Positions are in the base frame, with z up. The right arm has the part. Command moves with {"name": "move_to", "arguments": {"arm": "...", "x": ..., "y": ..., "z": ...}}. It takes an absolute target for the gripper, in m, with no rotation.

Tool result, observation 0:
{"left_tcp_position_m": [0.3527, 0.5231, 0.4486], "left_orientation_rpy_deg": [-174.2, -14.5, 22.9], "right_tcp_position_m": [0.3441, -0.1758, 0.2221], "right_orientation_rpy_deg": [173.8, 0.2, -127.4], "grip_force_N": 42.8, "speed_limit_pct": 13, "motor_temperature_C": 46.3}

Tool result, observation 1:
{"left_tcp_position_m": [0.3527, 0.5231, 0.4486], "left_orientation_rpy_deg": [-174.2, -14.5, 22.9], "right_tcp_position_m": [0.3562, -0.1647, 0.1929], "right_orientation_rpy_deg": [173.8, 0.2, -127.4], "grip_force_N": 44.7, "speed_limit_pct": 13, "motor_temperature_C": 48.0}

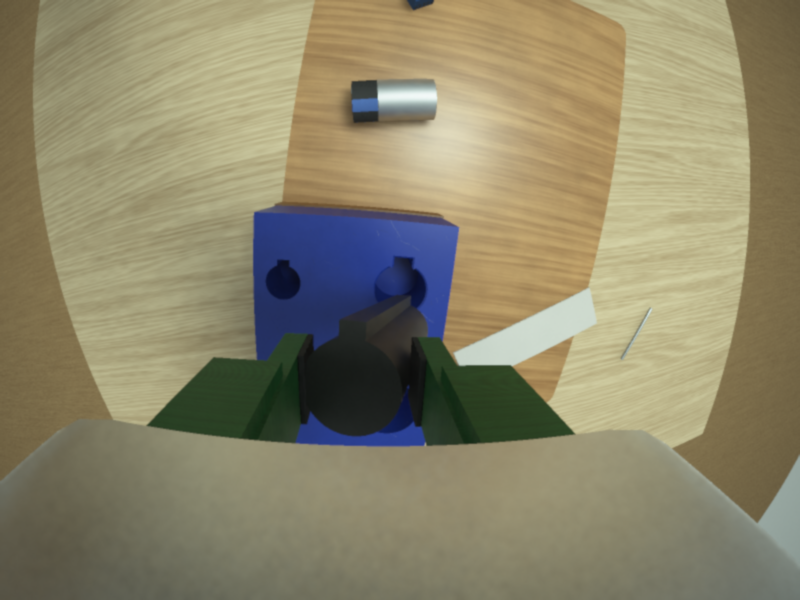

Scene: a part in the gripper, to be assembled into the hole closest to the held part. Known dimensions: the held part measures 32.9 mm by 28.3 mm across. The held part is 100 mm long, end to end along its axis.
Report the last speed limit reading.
13%
